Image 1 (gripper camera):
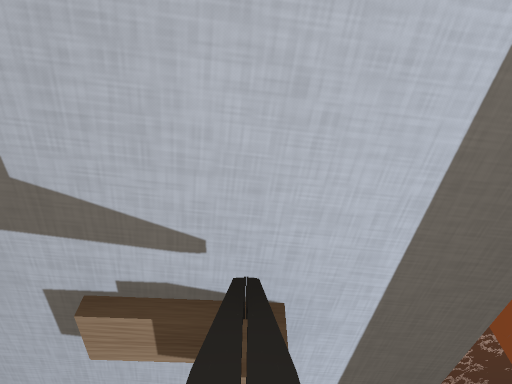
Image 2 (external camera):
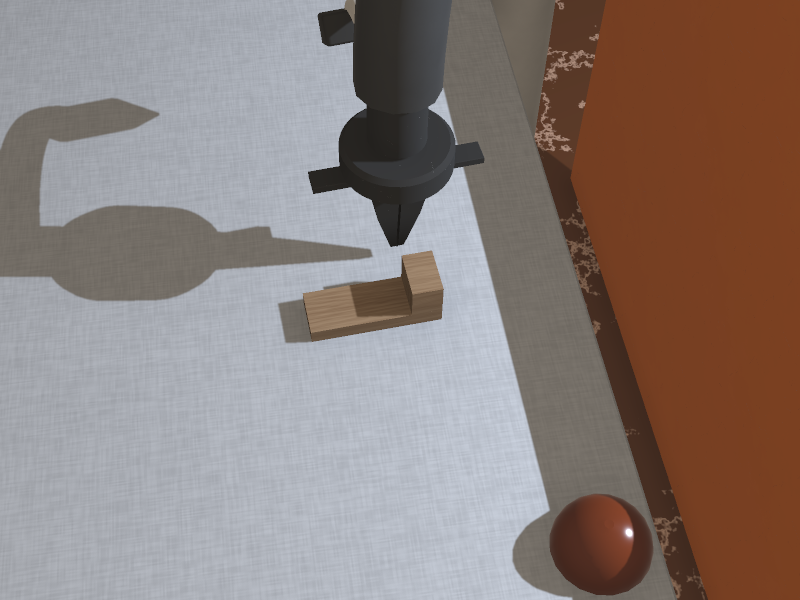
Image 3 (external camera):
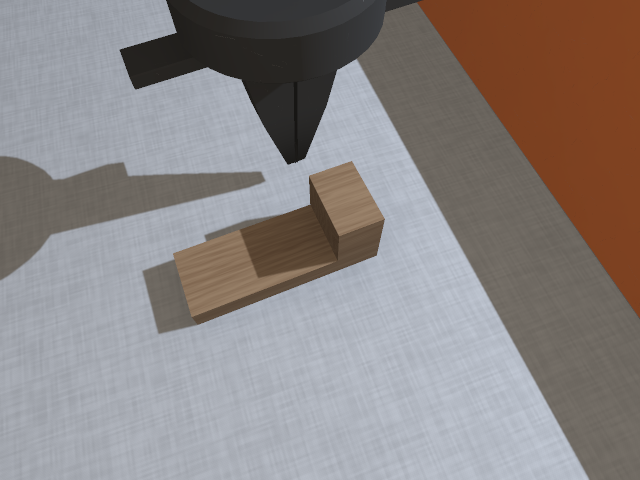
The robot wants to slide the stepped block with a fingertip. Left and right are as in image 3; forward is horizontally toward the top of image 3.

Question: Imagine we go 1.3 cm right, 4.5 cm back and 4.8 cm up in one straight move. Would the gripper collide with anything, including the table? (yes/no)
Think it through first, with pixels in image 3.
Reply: Path of the gripper's tip: [293, 158] to [314, 171]
Height above the table: 1.4 cm to 6.2 cm
Nothing is in the way.
Answer: no
